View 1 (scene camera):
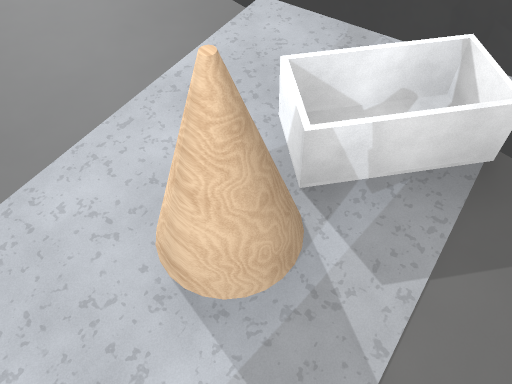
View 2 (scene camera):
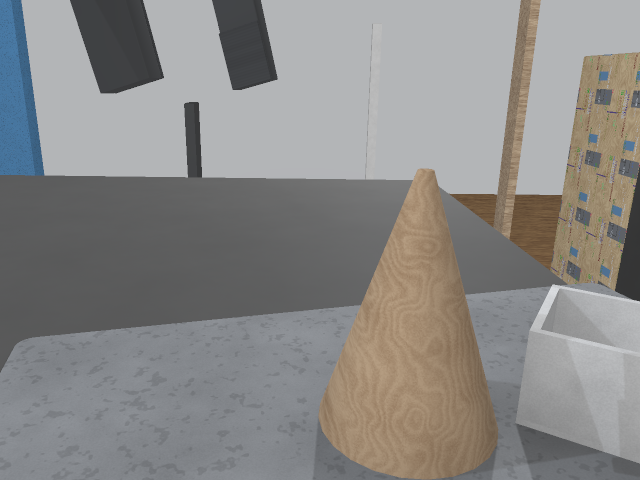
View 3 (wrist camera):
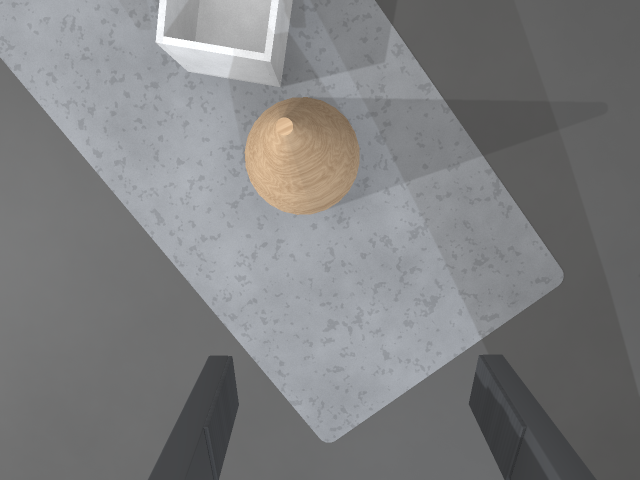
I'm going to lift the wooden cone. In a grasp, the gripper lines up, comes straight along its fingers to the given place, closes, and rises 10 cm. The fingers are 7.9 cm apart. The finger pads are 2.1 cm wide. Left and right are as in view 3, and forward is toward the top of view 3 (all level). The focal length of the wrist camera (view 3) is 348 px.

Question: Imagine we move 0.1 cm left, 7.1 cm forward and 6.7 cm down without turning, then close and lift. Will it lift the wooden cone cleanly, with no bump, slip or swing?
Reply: No.

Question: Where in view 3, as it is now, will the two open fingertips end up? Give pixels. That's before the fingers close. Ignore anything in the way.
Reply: [262, 174] and [420, 173]

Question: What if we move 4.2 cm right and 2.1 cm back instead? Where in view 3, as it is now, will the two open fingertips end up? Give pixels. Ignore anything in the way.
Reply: [360, 439] and [593, 438]

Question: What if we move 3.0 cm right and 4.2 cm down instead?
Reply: [323, 331] and [498, 330]
